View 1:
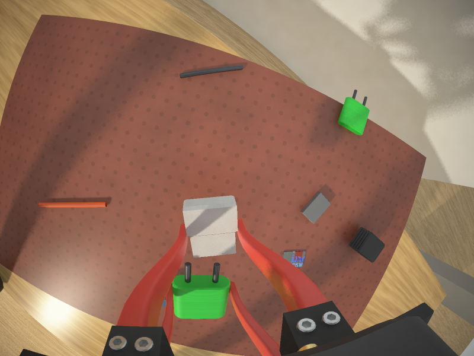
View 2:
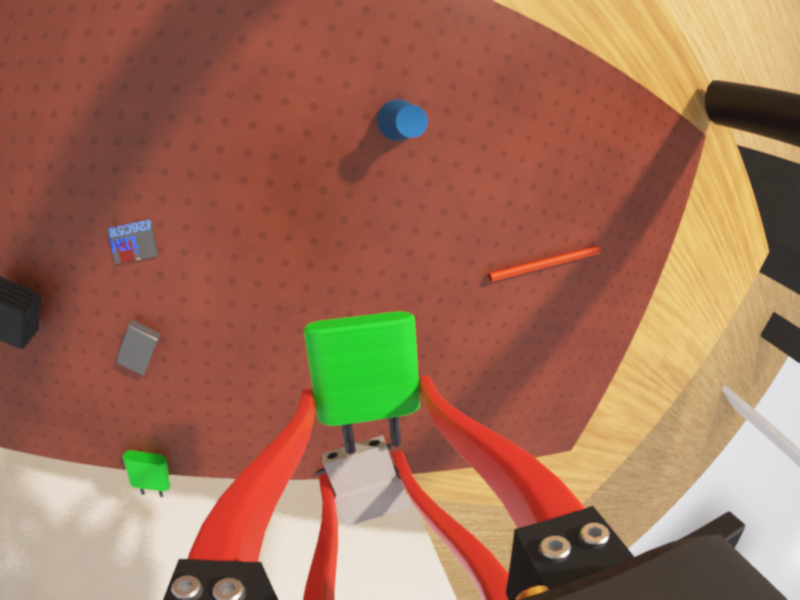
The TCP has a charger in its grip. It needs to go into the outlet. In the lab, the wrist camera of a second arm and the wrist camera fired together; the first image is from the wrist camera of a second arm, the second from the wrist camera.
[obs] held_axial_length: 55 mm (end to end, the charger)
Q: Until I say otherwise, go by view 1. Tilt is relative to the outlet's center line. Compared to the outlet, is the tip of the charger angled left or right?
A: Right.
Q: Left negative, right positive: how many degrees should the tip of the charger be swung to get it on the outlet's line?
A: -10°
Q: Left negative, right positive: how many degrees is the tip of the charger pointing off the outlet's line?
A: 10°
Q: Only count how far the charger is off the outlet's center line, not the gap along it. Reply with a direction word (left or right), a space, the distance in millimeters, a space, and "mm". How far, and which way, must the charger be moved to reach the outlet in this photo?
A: right 8.8 mm
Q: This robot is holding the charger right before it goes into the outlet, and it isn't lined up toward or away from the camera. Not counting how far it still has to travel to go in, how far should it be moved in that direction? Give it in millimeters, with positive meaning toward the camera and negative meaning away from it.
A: -7.9 mm
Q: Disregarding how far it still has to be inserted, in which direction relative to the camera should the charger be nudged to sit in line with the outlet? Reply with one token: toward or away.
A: away
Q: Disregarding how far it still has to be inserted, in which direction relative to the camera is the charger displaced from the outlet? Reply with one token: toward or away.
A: toward
